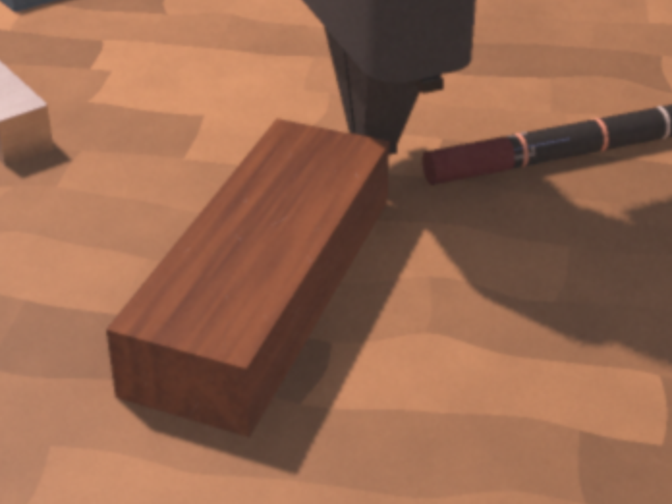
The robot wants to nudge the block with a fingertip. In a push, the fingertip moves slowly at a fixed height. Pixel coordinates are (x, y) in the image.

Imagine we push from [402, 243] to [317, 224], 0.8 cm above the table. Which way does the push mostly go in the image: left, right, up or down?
left

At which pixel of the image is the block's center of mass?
[264, 257]

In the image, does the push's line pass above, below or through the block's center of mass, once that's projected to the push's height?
Above it

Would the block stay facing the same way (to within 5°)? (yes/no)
no
